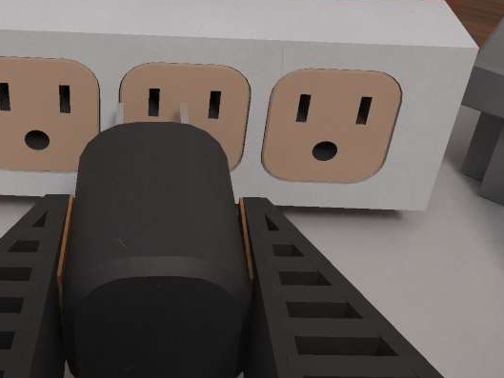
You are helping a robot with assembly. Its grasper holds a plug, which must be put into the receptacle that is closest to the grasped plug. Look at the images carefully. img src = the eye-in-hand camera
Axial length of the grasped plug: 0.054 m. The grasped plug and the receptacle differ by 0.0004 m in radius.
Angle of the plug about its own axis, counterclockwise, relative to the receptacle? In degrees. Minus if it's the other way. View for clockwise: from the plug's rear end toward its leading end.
1.7
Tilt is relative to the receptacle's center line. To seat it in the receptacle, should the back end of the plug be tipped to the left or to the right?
left
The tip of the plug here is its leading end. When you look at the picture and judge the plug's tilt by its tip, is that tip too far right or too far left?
The tip is too far left.
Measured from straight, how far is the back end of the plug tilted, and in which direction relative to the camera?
1.8°, toward the camera
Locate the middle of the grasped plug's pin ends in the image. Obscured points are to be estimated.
[151, 135]
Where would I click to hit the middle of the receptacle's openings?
[182, 123]
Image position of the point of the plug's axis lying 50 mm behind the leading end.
[156, 322]
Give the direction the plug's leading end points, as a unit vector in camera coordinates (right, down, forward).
[-0.01, -0.54, 0.84]
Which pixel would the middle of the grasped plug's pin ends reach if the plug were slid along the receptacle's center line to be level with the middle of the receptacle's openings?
[151, 124]
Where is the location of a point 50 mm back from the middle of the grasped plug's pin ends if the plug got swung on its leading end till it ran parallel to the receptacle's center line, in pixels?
[146, 329]
